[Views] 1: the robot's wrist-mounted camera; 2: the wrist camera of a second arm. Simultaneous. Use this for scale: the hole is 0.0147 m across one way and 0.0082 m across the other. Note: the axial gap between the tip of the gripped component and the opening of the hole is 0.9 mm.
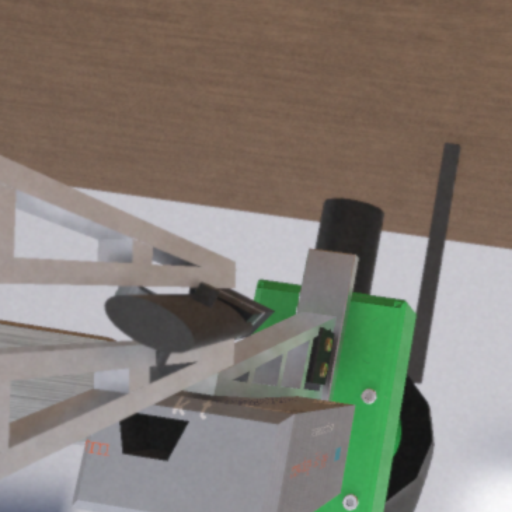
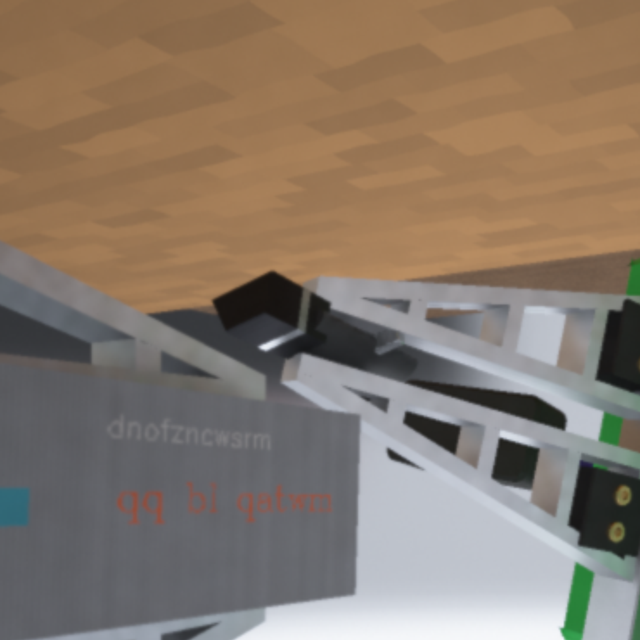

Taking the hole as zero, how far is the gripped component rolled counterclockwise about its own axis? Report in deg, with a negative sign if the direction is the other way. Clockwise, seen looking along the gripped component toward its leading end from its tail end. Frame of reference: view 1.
-19

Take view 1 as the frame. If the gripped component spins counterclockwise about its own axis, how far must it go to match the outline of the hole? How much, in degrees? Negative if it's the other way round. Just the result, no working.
19

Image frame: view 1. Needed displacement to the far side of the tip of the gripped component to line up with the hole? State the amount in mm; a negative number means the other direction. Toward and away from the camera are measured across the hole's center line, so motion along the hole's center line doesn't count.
16.3

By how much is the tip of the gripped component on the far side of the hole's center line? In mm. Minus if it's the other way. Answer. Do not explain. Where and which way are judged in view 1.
-16.3

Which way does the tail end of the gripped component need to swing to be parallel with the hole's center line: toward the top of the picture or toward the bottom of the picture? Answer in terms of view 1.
up

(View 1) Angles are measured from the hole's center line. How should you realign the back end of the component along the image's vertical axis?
Tilt it up

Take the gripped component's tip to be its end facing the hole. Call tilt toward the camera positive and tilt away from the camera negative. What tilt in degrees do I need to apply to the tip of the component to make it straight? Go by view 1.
+3°
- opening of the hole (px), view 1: (149, 436)
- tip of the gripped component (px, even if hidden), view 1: (240, 311)
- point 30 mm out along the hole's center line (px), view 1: (49, 451)
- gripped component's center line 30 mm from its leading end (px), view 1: (175, 320)
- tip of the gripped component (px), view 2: (242, 303)
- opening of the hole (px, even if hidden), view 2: (296, 475)
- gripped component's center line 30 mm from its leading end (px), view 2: (361, 361)
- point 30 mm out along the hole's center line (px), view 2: (422, 480)
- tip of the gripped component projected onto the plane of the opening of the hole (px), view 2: (237, 302)
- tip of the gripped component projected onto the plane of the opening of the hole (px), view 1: (241, 312)
